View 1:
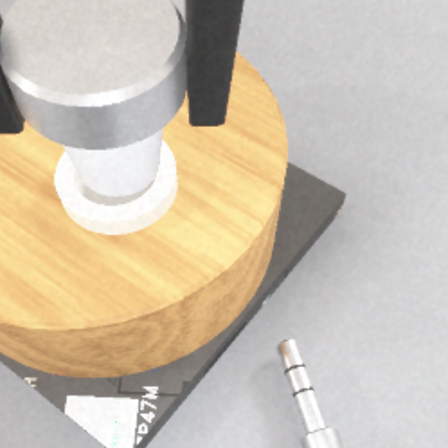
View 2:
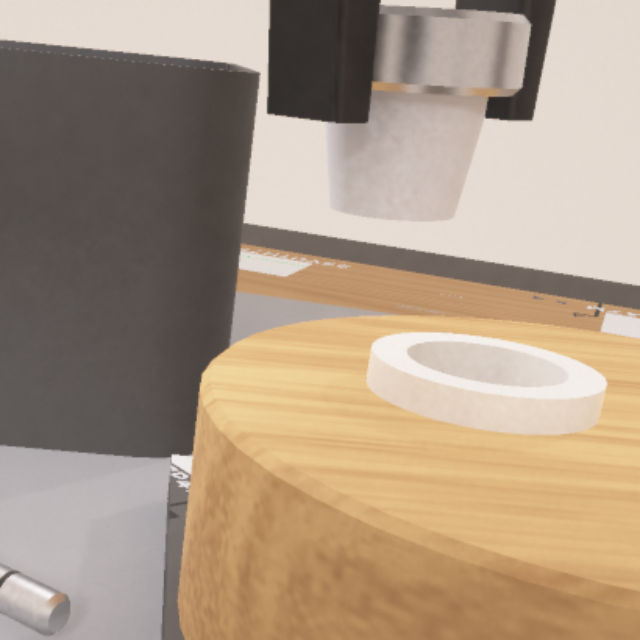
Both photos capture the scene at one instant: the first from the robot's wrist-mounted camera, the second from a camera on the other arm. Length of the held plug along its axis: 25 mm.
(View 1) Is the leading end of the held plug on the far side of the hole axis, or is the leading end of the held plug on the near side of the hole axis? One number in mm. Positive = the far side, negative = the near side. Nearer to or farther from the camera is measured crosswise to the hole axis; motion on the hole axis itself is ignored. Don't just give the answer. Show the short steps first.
View 1: leading end at (118, 163), hole at (115, 171)
View 2: leading end at (391, 210), hole at (486, 362)
Let g be the gap along the axis, d the offset away from view 1's camera, and s the offset to the right in view 1
s ≈ 1.3 mm
In view 1 it looks 1.4 mm out along the axis: 0.73 g + 0.69 d = 1.4
In view 2 it looks 18.0 mm out along the axis: 0.97 g - 0.08 d - 0.22 s = 18.0
Solving: g = 17.5 mm, d = -16.5 mm
Answer: -16.5
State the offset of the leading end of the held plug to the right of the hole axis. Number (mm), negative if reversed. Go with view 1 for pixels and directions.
1.3
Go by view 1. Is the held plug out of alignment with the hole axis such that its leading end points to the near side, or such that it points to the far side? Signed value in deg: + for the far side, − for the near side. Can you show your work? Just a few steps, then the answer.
Leading end at (118, 163)
20 mm back along its center line: (97, 64)
If it were straight, that would be at (93, 63)
The difference has a component of 2.0 px to the near side
At about 4.29 px/mm, that's 2.0 / 4.29 = 0.5 mm
Its top leans asin(0.5 / 20) = 1° that way, so its leading end points to the far side
Answer: 1
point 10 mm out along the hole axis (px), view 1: (105, 137)
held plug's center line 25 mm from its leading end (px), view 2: (415, 13)
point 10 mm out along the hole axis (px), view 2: (500, 288)
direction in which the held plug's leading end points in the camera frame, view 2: [-0.06, 0.94, 0.33]
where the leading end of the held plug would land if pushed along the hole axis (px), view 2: (372, 336)
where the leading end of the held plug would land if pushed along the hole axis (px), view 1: (133, 222)
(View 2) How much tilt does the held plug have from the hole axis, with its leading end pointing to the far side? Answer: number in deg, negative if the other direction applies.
1
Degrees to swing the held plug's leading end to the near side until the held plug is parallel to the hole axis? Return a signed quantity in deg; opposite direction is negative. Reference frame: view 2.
1
